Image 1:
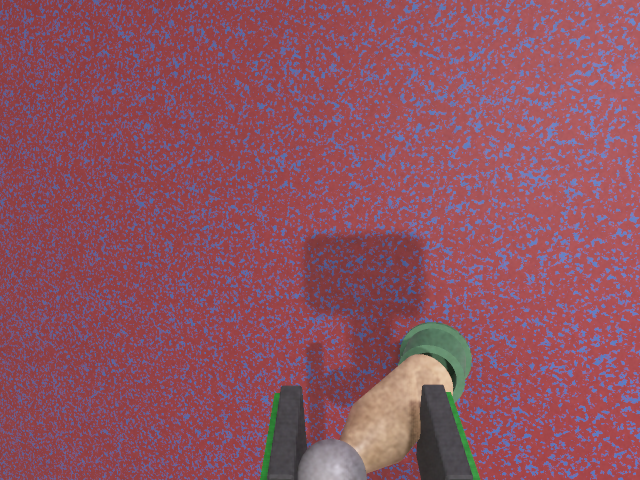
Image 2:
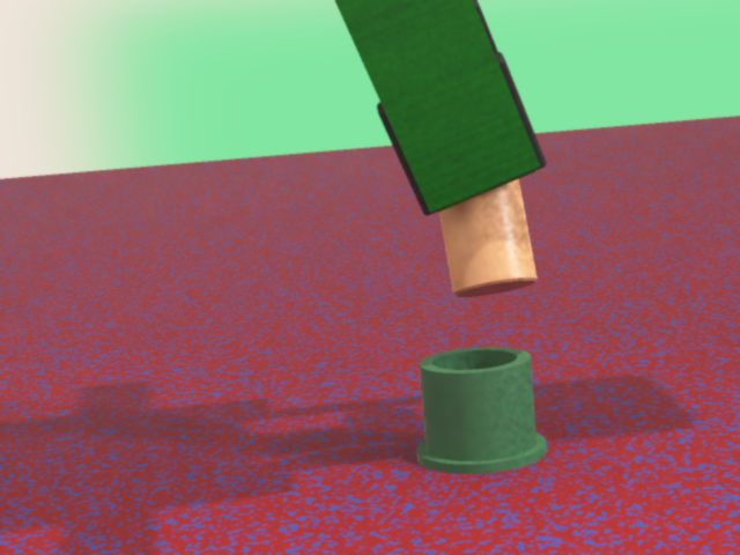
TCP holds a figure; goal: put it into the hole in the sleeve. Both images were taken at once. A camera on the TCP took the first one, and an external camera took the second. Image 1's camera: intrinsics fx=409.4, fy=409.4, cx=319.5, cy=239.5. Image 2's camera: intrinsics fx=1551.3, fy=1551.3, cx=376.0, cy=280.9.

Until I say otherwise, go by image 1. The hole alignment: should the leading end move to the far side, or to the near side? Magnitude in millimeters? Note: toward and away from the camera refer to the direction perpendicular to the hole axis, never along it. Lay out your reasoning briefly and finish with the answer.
Image 1: leading end at (426, 380), hole at (430, 377)
Image 2: leading end at (495, 288), hole at (474, 359)
Let g be the gap along the axis, d the offset away from image 1's camera, and s the offset to the right in image 1
s ≈ -0.8 mm
In image 1 it looks 1.3 mm out along the axis: 0.42 g + 0.91 d + 0.01 s = 1.3
In image 2 it looks 14.1 mm out along the axis: 0.97 g + 0.02 d - 0.22 s = 14.1
Solving: g = 14.5 mm, d = -5.2 mm
Answer: 5.2 mm to the far side
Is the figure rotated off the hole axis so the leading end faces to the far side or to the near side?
Near side
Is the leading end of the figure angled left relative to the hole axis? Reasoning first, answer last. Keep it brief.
Leading end at (426, 380)
30 mm back along its center line: (377, 430)
If it were straight, that would be at (413, 433)
The difference has a component of 36.3 px left
At about 4.19 px/mm, that's 36.3 / 4.19 = 8.7 mm
Its rear end leans asin(8.7 / 30) = 17° that way, so its leading end points right
Answer: No
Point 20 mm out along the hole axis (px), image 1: (423, 405)
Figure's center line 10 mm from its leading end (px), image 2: (487, 241)
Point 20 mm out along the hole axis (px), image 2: (467, 264)
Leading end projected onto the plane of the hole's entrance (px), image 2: (500, 357)
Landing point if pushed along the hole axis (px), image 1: (431, 362)
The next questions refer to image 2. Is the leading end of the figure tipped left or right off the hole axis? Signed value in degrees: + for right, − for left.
6
